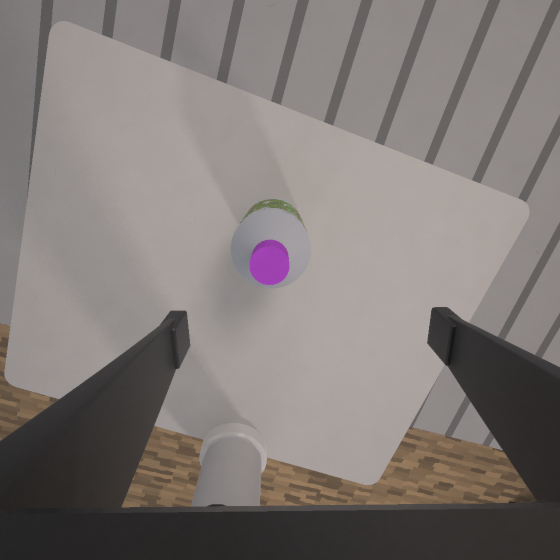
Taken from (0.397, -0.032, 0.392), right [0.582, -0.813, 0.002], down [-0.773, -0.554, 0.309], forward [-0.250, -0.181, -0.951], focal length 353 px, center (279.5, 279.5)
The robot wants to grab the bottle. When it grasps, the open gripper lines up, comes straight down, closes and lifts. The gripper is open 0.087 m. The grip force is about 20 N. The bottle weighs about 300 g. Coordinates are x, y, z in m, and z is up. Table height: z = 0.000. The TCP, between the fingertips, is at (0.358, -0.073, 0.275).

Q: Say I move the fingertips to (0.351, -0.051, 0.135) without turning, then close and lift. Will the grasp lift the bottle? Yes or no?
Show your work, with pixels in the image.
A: Open fingertips: (204, 236) and (322, 234)
Their height above the table: 0.135 m
Way in: clear.
The fingers overlap it by 0.021 m from their tips.
They meet a corner or a slope.
That's too steep for friction to hold.
Answer: No
